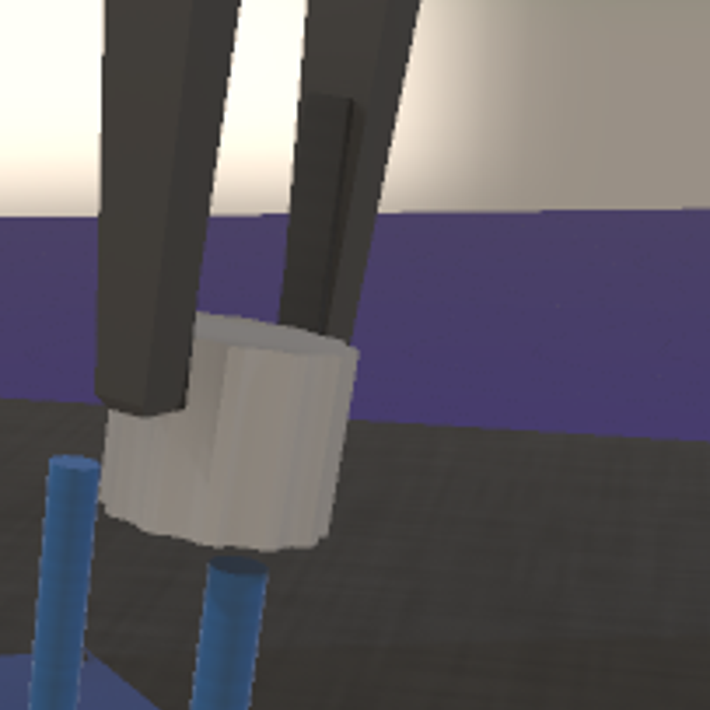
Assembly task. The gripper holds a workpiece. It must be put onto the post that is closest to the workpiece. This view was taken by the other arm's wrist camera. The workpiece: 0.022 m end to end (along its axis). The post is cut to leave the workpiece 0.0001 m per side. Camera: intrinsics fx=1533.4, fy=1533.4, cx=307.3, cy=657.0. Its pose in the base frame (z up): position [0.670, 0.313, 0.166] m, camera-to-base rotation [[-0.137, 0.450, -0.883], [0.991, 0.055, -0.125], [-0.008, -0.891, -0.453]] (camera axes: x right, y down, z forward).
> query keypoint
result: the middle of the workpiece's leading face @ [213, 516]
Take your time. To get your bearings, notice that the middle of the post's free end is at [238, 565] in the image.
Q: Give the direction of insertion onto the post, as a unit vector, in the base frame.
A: [0.12, -0.14, -0.98]

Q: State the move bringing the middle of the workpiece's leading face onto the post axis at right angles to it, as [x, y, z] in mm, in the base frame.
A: [-0.3, 3.6, -0.5]

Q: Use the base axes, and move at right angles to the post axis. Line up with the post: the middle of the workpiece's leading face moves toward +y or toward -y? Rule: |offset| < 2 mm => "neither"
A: +y

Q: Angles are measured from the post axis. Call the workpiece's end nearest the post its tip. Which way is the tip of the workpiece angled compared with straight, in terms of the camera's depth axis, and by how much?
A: Toward the camera, 2.4°

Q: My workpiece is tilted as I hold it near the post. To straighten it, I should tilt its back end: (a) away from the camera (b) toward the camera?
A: b

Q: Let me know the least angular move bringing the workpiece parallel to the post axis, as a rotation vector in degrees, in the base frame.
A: [1, 3, 0]
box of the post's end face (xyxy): [209, 555, 268, 575]
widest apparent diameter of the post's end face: 60 px
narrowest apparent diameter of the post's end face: 18 px
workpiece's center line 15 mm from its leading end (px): [232, 388]
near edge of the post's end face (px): [237, 574]
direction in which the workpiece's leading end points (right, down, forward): [-0.16, 0.93, 0.32]
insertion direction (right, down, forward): [-0.14, 0.92, 0.36]
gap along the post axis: 5.5 mm
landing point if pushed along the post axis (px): [208, 561]
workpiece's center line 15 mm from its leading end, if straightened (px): [229, 389]
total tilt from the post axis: 2.6°
